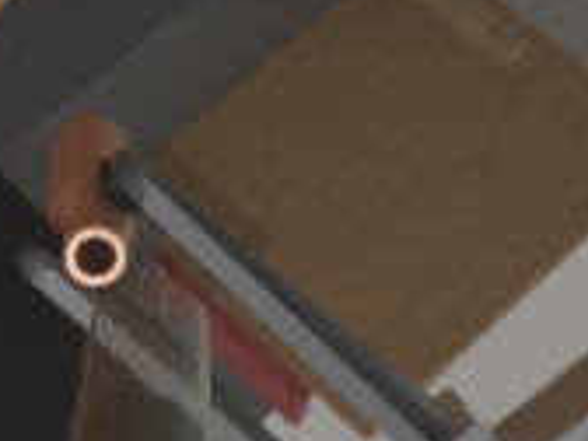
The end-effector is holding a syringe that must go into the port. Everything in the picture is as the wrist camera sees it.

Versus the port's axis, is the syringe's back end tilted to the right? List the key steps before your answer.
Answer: Tip at (153, 273)
30 mm back along its center line: (146, 366)
If it were straight, that would be at (166, 348)
The difference has a component of 21.3 px to the left
At about 6.94 px/mm, that's 21.3 / 6.94 = 3.1 mm
Its back end leans asin(3.1 / 30) = 6° that way, so its tip points to the right
So: no
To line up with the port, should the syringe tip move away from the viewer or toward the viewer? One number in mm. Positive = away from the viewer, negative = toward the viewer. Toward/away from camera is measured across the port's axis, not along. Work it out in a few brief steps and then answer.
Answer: Tip at (153, 273), port at (95, 257)
Gap along the axis ≈ 17.2 mm
Pushed straight in, it lands at (147, 239)
Its miss has a component of 12.2 px toward the viewer
Scale that way ≈ 5.29 px/mm
Offset = 12.2 / 5.29 = 2.3 mm
So: 2.3
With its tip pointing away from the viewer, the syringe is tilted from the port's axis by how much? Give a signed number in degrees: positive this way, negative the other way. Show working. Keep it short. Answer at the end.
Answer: Tip at (153, 273)
30 mm back along its center line: (146, 366)
If it were straight, that would be at (166, 348)
The difference has a component of 16.8 px away from the viewer
At about 6.29 px/mm, that's 16.8 / 6.29 = 2.7 mm
Its back end leans asin(2.7 / 30) = 5° that way, so its tip points toward the viewer
So: -5
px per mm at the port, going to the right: 5.5
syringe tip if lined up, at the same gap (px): (97, 292)
